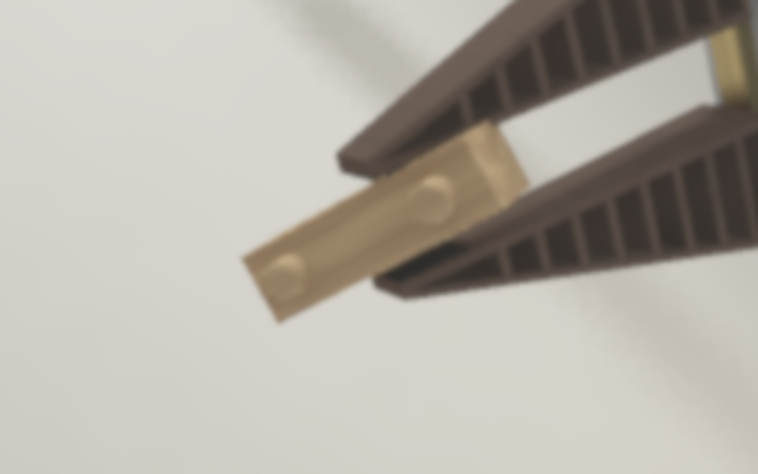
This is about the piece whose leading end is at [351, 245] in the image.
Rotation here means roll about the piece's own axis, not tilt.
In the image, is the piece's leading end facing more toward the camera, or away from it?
Toward
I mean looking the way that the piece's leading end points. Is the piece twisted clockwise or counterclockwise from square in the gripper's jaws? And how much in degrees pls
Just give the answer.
Clockwise, 19°
